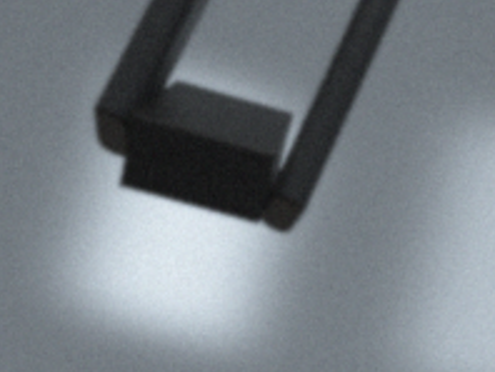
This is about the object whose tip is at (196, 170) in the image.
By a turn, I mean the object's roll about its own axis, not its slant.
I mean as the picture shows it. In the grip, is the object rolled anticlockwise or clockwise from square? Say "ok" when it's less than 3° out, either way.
Anticlockwise

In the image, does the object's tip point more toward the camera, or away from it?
Toward

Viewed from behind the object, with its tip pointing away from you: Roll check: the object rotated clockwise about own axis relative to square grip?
Yes
